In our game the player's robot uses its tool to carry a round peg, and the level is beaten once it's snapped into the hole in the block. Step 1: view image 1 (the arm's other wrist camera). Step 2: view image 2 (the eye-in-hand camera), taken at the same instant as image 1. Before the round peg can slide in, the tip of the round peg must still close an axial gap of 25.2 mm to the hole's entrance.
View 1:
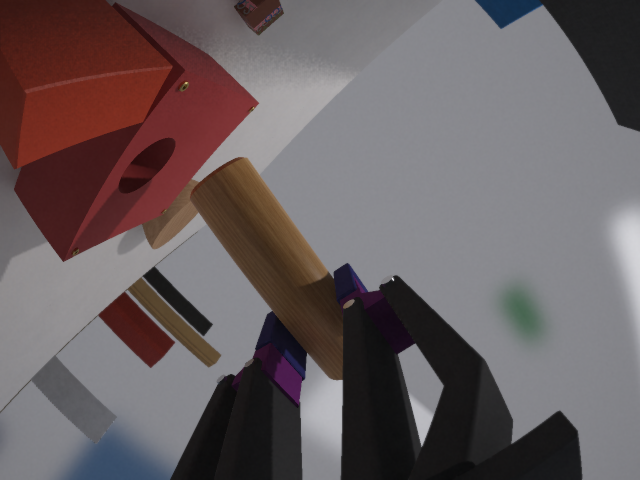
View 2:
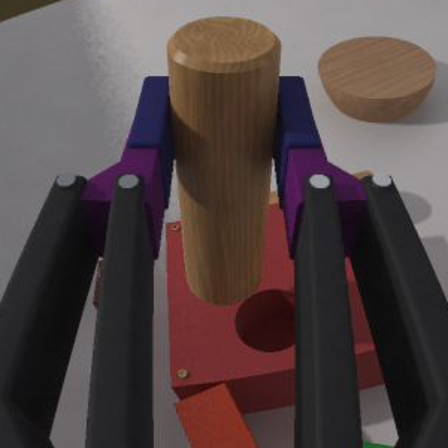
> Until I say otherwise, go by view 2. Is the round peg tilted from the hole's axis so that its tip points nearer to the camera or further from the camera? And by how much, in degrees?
2° further

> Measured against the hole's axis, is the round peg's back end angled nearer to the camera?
yes

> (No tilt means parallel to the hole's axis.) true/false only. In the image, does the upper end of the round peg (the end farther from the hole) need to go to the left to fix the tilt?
true

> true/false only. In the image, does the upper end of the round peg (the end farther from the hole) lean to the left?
false

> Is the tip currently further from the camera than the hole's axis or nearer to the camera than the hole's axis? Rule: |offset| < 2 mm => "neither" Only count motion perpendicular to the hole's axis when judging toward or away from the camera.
further
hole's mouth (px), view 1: [147, 166]
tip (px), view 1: [216, 175]
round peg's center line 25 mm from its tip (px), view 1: [248, 221]
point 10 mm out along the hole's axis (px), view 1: [161, 181]
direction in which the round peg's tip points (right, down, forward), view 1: [-0.57, -0.80, -0.18]
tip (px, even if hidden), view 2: [223, 276]
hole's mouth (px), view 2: [271, 319]
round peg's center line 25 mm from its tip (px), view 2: [223, 239]
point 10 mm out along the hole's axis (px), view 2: [269, 308]
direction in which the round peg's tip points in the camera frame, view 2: [0.00, 0.82, 0.57]
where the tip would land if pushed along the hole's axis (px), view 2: [232, 306]
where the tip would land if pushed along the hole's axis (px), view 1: [180, 137]
